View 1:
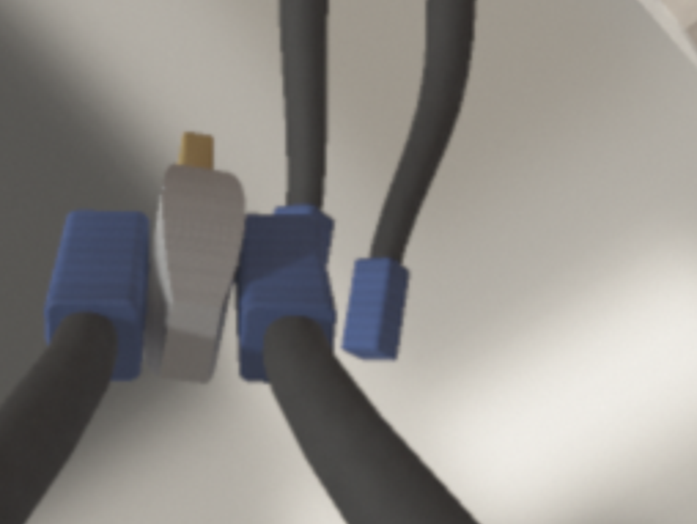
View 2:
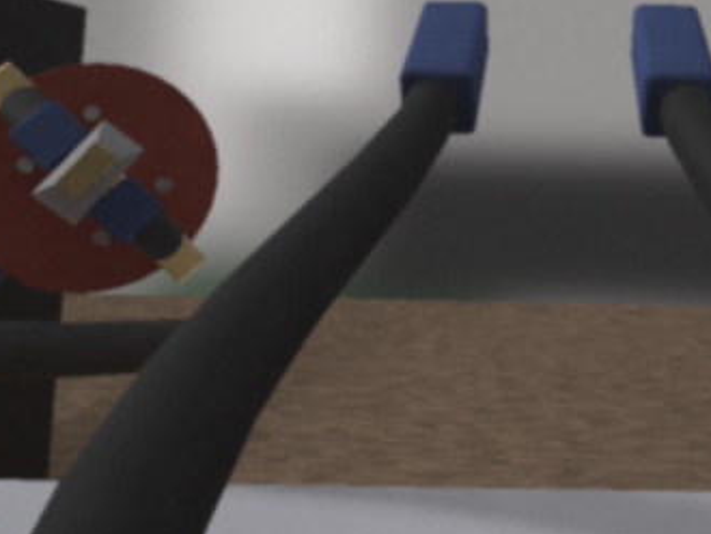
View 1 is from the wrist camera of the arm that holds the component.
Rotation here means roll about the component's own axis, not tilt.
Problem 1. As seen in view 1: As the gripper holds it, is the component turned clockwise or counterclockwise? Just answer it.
Clockwise
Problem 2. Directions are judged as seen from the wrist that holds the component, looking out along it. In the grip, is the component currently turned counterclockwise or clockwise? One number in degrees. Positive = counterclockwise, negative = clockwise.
-8
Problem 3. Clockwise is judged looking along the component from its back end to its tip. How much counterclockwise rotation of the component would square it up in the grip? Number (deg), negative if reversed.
8
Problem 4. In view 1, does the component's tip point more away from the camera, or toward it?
Away
